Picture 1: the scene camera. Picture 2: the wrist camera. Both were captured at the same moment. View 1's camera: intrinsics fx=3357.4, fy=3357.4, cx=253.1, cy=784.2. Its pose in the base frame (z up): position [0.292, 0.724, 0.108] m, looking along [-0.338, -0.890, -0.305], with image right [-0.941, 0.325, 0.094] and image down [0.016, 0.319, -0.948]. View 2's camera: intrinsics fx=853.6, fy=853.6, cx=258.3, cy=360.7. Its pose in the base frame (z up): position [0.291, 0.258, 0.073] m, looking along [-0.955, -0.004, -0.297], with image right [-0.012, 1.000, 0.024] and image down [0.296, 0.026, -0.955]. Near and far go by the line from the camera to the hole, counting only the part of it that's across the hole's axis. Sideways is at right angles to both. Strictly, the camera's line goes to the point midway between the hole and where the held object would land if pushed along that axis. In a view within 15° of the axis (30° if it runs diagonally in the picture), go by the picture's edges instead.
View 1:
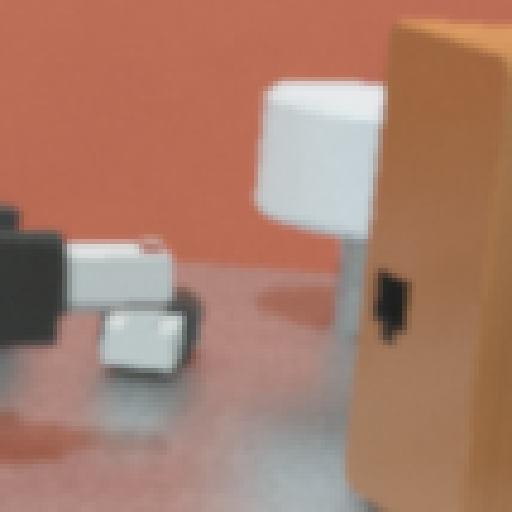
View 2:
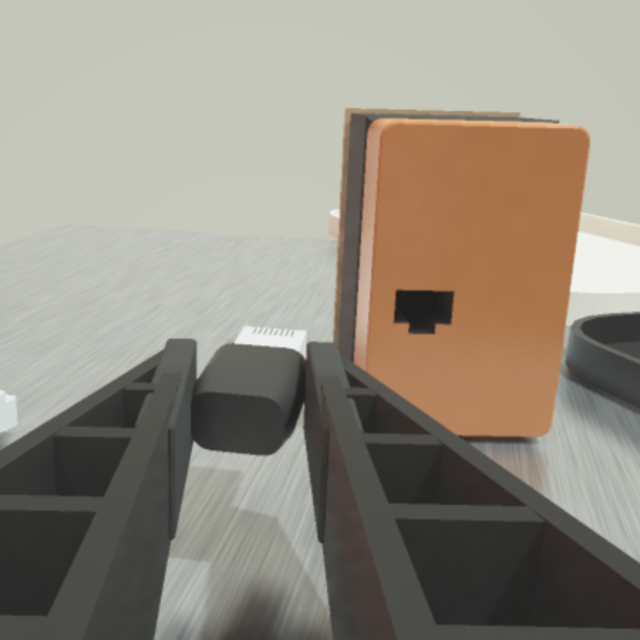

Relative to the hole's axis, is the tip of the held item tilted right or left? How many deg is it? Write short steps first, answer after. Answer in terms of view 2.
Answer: Tip at (275, 344)
30 mm back along its center line: (242, 411)
If it were straight, that would be at (278, 399)
The difference has a component of 38.4 px left
At about 6.44 px/mm, that's 38.4 / 6.44 = 6.0 mm
Its tail end leans asin(6.0 / 30) = 12° that way, so its tip points right
=> right, 12 degrees
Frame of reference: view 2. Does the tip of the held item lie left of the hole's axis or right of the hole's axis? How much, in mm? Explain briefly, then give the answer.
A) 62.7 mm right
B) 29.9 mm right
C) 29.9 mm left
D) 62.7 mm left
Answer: Tip at (275, 344), hole at (423, 307)
Gap along the axis ≈ 22.5 mm
Pushed straight in, it lands at (273, 315)
Its miss has a component of 142.1 px left
Scale that way ≈ 4.76 px/mm
Offset = 142.1 / 4.76 = 29.9 mm
=> C
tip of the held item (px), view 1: (166, 272)
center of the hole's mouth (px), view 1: (391, 301)
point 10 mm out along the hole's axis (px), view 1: (324, 298)
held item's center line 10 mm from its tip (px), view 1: (98, 272)
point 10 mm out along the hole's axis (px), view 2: (432, 319)
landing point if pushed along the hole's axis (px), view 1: (310, 277)
